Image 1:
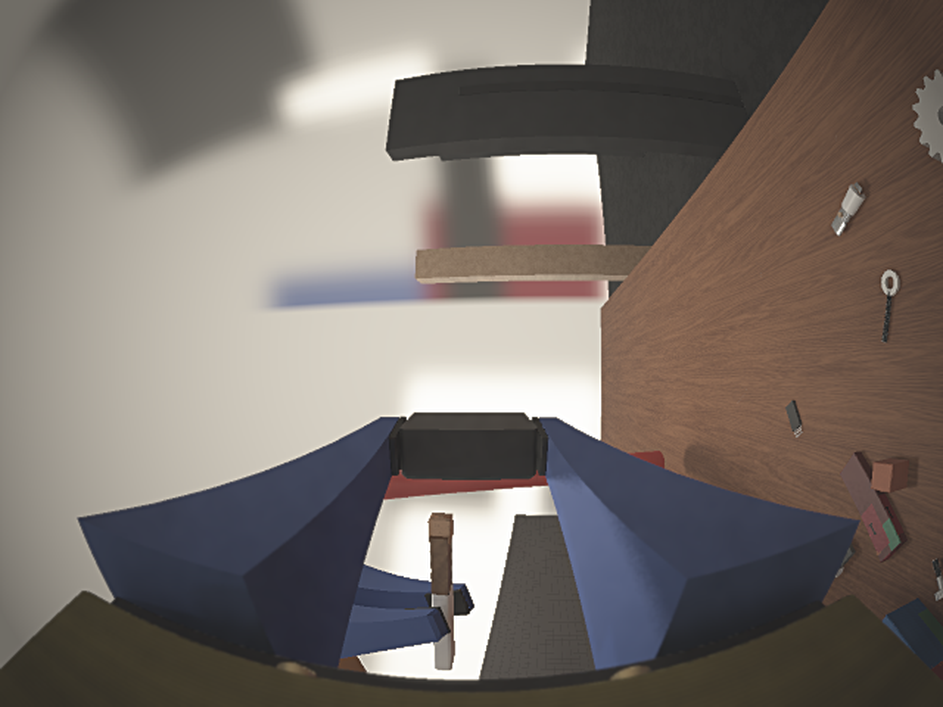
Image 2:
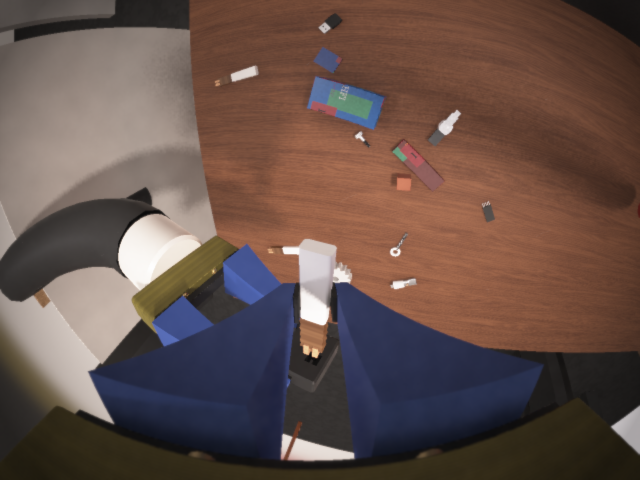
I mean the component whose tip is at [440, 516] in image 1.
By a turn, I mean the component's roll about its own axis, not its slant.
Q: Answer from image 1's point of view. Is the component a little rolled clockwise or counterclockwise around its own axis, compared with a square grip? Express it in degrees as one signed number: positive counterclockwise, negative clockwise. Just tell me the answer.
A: 22
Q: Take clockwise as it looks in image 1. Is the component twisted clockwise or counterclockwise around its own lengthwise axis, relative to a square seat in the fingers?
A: Counterclockwise
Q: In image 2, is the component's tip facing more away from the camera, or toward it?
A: Away
